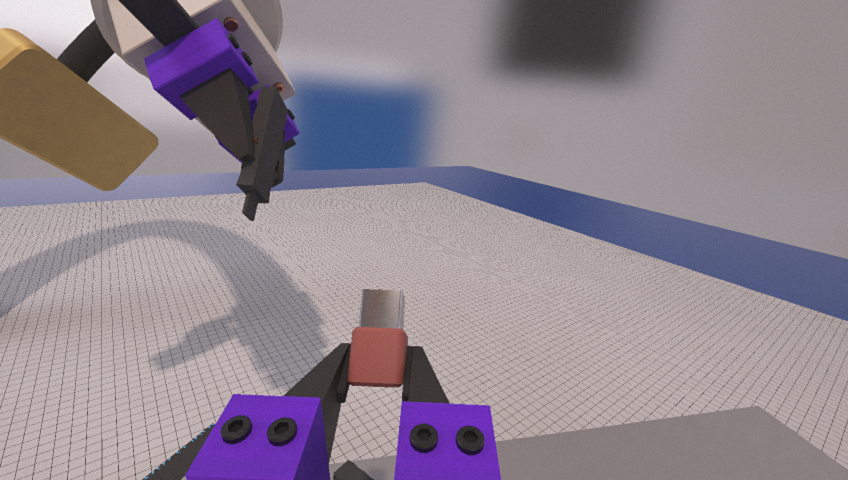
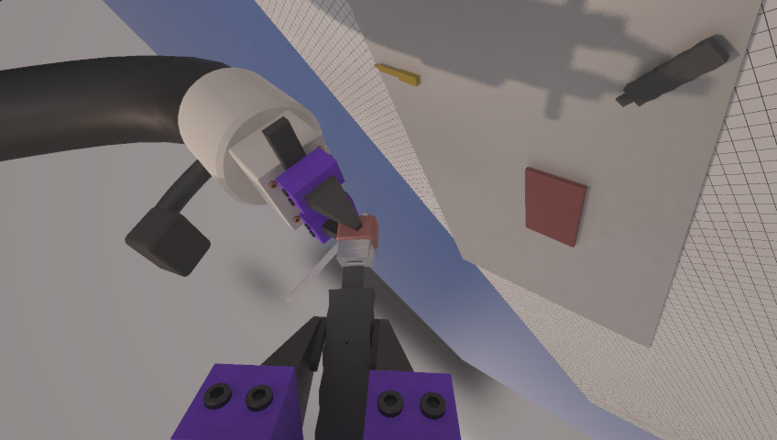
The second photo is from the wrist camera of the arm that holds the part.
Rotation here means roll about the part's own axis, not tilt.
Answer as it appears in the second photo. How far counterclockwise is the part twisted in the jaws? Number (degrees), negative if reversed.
8
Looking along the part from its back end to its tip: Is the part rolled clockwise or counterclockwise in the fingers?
counterclockwise
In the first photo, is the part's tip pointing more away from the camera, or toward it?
toward
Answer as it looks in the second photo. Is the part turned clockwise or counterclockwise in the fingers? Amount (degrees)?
8 degrees counterclockwise
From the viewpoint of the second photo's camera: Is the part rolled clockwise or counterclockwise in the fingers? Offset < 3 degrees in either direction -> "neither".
counterclockwise
